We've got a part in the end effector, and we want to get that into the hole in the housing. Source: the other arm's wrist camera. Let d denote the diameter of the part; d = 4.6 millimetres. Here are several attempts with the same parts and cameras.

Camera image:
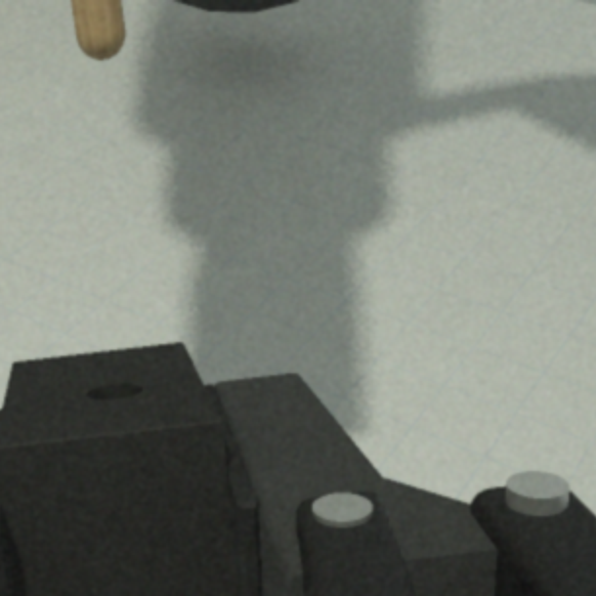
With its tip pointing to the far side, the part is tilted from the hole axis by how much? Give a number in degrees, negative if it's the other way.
3
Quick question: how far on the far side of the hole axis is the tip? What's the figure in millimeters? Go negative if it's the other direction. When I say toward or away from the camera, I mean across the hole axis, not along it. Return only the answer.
0

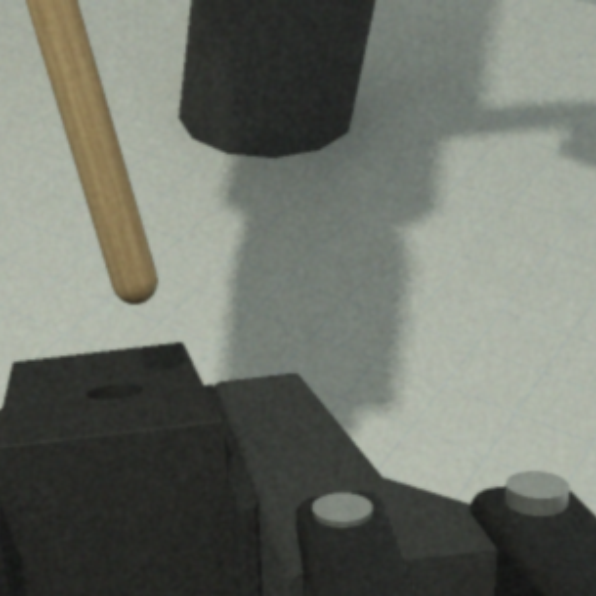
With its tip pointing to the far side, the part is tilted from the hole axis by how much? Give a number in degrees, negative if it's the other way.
-3
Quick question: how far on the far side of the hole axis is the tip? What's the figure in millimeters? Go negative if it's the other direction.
-1

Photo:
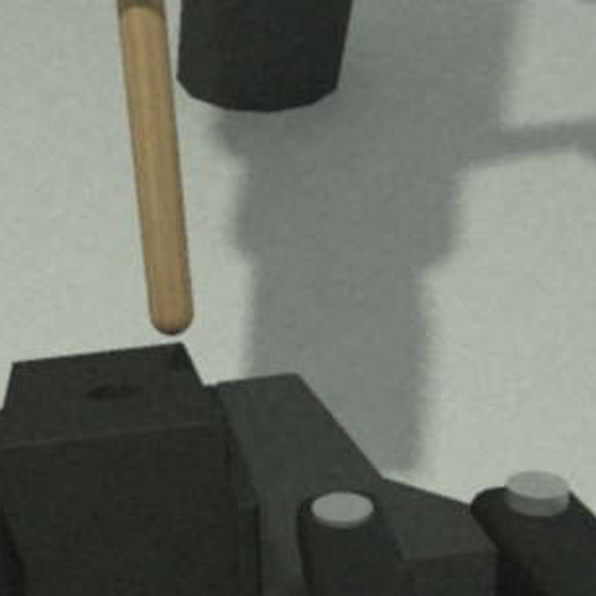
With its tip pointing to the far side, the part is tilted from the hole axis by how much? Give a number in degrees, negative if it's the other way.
-2
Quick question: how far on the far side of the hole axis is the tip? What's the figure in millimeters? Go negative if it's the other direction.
3

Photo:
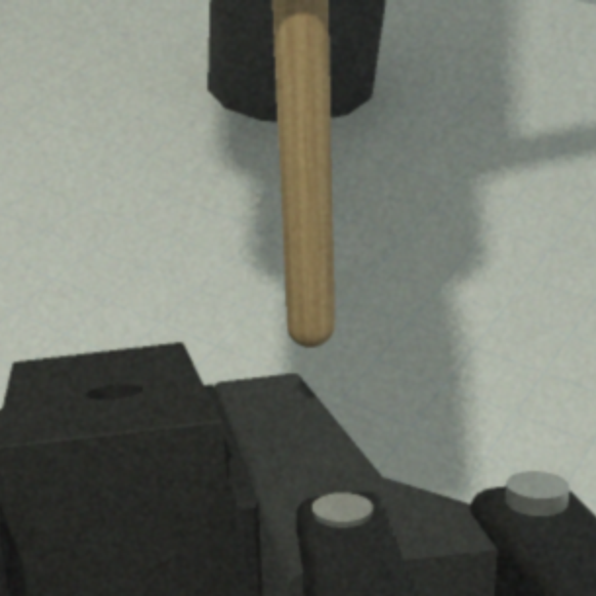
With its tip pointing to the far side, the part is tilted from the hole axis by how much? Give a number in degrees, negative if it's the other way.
5
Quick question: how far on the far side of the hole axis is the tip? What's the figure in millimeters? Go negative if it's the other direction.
-3

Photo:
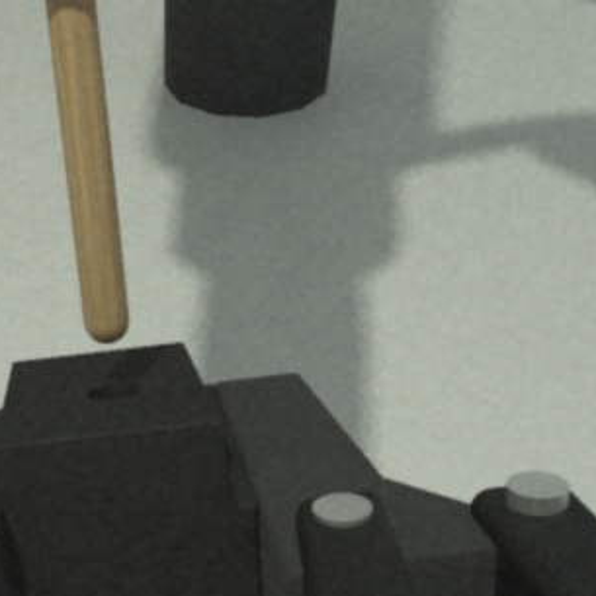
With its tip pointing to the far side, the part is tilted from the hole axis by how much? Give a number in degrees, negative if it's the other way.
0
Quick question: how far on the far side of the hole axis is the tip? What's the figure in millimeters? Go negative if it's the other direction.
0

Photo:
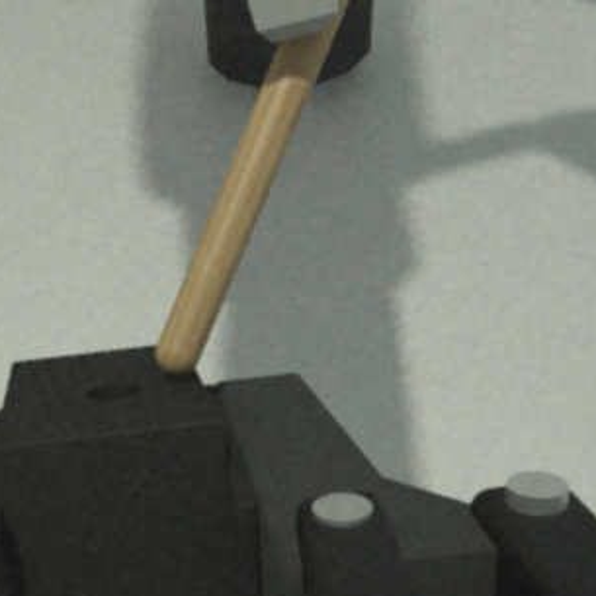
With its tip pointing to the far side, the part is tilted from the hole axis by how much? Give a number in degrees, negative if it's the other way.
-12
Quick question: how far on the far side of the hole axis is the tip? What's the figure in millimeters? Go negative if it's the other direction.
0
